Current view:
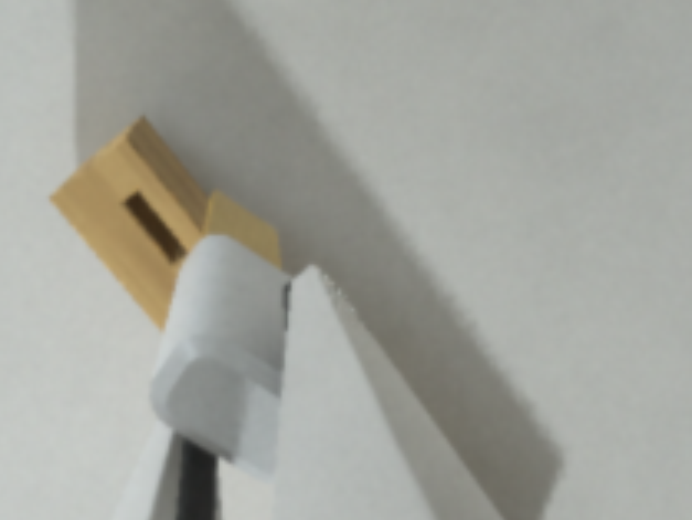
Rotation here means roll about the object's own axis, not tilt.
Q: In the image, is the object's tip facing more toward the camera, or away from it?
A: away
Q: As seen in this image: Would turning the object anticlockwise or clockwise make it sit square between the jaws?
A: clockwise
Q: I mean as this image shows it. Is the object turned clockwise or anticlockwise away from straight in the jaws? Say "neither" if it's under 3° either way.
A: anticlockwise
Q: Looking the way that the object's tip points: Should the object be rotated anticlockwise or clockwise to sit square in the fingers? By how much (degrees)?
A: 11.3° clockwise
